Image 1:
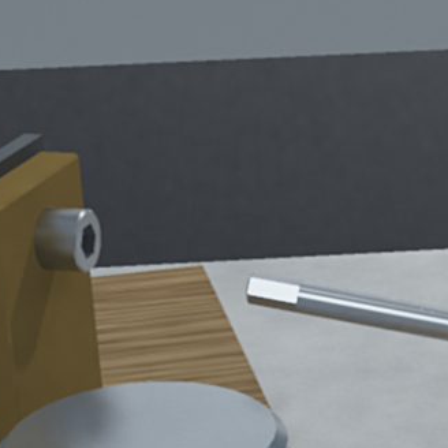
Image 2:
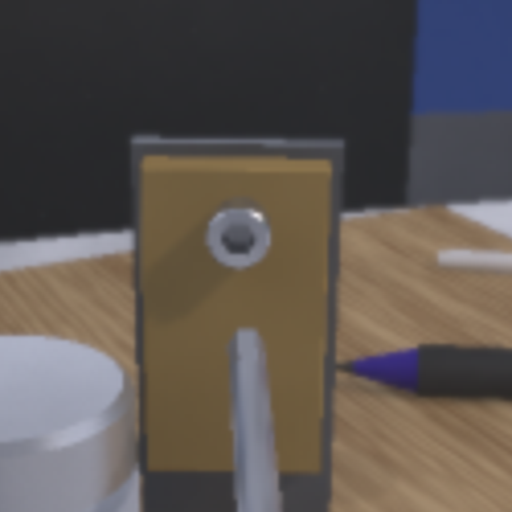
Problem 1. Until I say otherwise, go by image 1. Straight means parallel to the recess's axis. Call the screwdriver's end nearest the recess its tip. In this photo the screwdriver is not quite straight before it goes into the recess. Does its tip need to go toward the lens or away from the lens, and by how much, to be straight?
Away from the lens, 7°

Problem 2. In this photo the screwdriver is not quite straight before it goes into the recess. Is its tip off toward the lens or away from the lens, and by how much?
Toward the lens, 7°

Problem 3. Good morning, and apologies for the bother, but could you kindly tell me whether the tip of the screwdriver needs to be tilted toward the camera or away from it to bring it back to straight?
Away

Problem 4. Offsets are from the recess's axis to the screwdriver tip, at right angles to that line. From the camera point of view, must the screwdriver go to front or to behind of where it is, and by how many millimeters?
To front, 5 mm

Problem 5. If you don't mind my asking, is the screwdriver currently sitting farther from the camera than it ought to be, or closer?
farther

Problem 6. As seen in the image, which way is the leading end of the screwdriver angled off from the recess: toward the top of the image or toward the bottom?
top

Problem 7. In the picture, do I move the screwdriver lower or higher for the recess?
Move it higher in the picture.
